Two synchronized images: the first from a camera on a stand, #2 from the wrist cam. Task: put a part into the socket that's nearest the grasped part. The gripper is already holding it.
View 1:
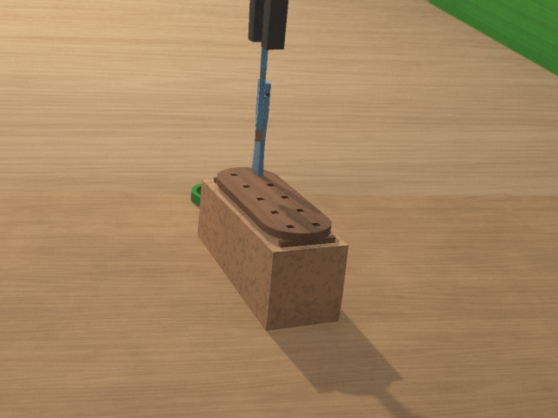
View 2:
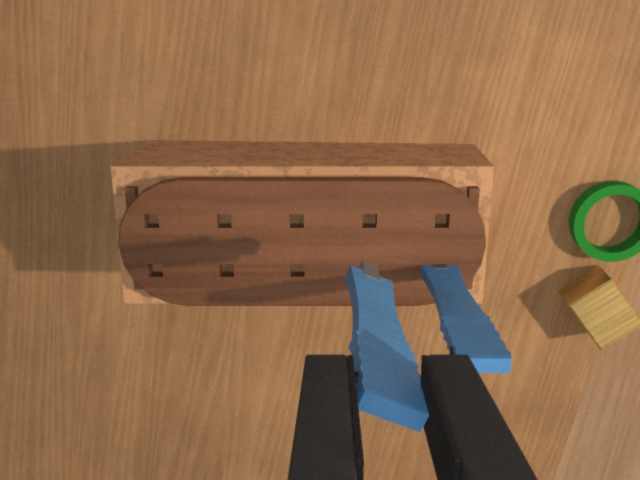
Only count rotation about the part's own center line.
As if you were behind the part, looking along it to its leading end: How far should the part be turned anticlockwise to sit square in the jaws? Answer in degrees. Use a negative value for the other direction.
22.2
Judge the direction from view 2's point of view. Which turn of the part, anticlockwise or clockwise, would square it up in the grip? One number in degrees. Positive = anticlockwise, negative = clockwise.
22.2
